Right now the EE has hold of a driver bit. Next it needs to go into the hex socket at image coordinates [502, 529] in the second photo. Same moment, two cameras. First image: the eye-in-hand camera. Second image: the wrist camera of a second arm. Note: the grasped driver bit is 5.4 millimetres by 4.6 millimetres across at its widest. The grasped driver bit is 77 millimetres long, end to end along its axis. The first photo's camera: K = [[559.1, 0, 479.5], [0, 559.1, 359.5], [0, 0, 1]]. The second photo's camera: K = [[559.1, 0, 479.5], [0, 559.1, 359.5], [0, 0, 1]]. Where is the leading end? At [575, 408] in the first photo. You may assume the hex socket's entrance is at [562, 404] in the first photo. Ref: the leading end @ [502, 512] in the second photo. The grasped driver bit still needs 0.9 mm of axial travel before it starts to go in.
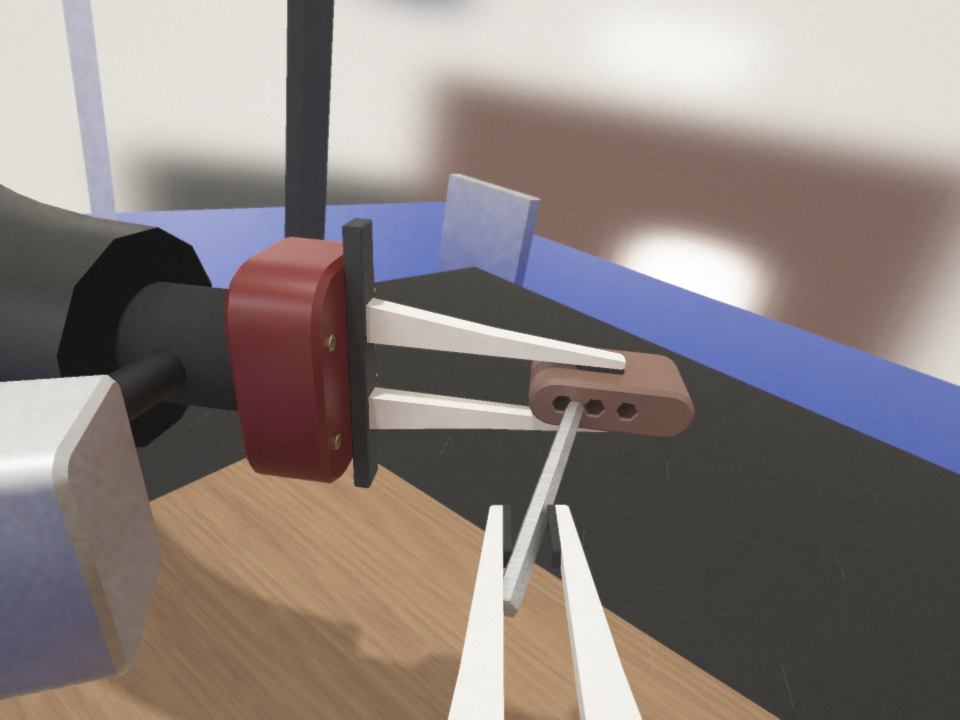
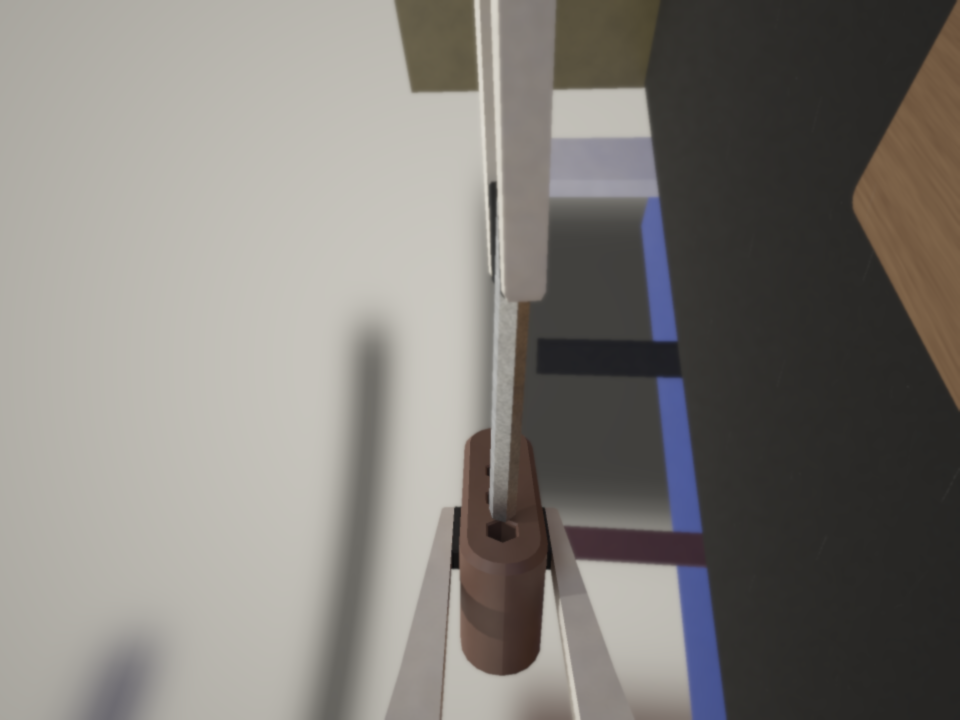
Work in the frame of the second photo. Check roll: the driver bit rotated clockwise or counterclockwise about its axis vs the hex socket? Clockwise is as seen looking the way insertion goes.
Counterclockwise

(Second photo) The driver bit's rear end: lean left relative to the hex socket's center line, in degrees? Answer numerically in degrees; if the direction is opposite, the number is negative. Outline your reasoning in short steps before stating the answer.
Leading end at [502, 512]
30 mm back along its center line: [507, 391]
If it were straight, that would be at [506, 373]
The difference has a component of 2.0 px right
At about 5.91 px/mm, that's 2.0 / 5.91 = 0.3 mm
Its rear end leans asin(0.3 / 30) = 1° that way, so its leading end points left
=> -1

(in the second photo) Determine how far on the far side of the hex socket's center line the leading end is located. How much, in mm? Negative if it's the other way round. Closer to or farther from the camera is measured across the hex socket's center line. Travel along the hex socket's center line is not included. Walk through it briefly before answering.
The second photo: leading end at [502, 512], hex socket at [502, 529]
The first photo: leading end at [575, 408], hex socket at [562, 404]
Let g be the gap along the axis, d the offset away from the second photo's camera, and s the offset to the right in the second photo
s ≈ -0.1 mm
In the second photo it looks 3.2 mm out along the axis: 0.76 g + 0.65 d = 3.2
In the first photo it looks 3.9 mm across the axis (right is positive): 0.98 d - 0.2 s = 3.9
Solving: g = 0.8 mm, d = 4.0 mm
=> 4.0

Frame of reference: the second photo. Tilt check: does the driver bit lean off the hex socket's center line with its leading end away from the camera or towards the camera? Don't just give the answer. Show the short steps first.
If it were straight, the driver bit would be seen about 51° from end-on
It's seen about 40° from end-on
Its rear end leans 51 - 40 = 11° towards the camera, so its leading end points away from the camera
=> Away
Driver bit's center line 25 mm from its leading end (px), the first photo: [559, 453]
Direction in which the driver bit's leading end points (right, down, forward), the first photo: [0.32, -0.41, 0.86]
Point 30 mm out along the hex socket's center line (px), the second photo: [506, 387]
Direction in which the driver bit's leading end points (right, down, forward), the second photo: [-0.01, 0.82, 0.57]
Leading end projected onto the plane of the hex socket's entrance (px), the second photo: [502, 516]
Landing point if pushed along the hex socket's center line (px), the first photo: [575, 406]

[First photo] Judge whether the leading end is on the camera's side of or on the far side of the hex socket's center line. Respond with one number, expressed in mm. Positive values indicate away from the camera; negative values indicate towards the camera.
0.8

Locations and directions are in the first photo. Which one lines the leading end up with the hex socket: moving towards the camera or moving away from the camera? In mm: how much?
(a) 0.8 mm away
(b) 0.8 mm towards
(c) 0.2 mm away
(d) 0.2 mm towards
b
